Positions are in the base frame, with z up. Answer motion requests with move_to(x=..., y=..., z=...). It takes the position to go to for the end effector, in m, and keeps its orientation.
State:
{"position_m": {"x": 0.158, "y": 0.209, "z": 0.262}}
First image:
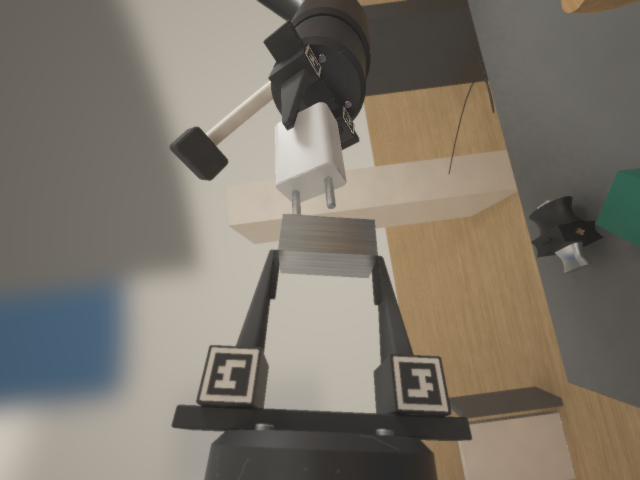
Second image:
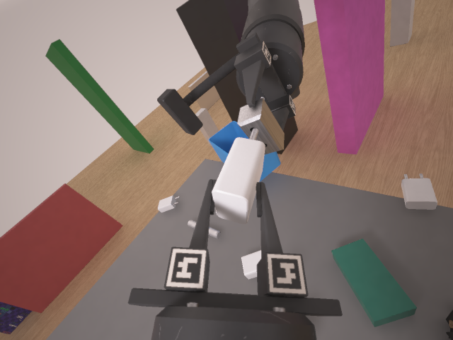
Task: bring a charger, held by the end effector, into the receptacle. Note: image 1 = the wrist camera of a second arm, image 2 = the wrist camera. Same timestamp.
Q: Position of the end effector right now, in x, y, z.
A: {"x": 0.158, "y": 0.209, "z": 0.262}
